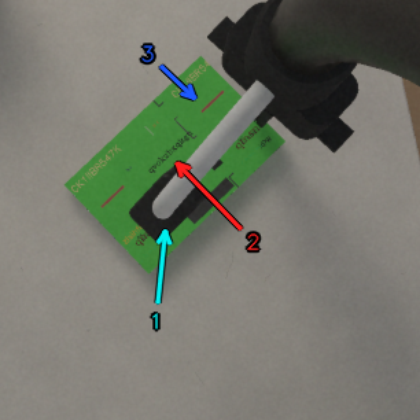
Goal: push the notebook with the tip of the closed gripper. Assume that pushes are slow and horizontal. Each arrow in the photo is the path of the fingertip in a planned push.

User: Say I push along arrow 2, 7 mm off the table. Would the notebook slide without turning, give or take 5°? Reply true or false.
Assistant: true
